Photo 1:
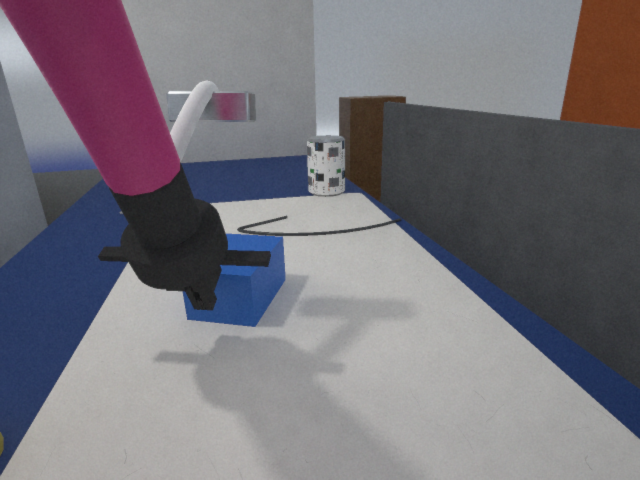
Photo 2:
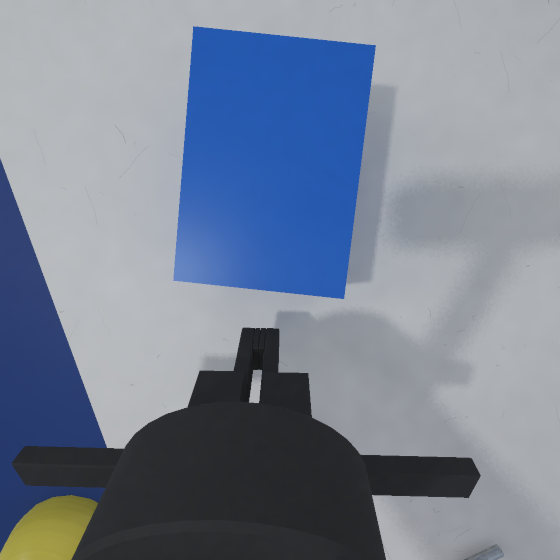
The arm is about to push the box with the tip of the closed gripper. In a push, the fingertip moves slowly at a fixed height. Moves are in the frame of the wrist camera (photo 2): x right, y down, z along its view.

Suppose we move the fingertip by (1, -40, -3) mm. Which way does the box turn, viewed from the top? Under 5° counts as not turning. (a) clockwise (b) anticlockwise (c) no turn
c

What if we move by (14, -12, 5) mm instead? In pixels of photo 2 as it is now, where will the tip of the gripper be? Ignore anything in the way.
(289, 312)

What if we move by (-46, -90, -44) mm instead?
(115, 92)
